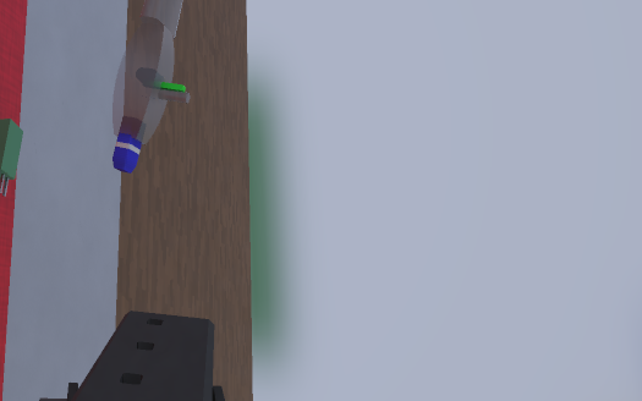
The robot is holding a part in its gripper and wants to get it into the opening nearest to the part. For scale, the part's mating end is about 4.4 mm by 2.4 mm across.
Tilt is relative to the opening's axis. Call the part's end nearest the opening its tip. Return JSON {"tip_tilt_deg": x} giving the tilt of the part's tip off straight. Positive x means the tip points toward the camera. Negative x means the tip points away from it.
{"tip_tilt_deg": 7}
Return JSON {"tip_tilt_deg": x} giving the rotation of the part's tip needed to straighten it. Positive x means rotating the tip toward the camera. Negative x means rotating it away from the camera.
{"tip_tilt_deg": -7}
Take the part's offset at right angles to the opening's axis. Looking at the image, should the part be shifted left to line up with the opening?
No
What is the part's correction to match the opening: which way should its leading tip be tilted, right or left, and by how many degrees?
Right, 10 degrees
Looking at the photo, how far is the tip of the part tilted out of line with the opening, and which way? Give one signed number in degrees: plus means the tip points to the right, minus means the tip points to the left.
-10°
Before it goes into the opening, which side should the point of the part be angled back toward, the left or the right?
It should be angled back toward the right.
